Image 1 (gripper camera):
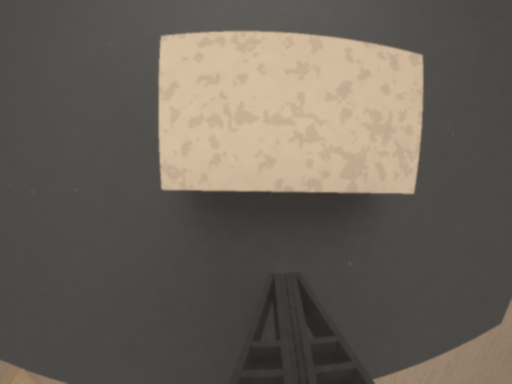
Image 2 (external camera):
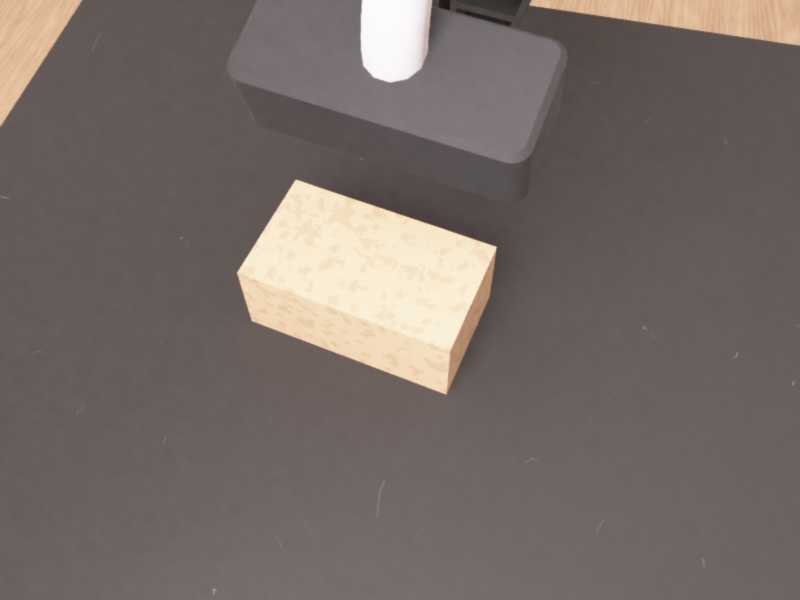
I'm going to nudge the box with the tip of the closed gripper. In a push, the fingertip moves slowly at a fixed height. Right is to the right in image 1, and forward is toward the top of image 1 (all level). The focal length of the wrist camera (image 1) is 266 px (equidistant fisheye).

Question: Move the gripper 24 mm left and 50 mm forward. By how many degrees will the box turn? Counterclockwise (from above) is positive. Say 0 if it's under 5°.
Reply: -27
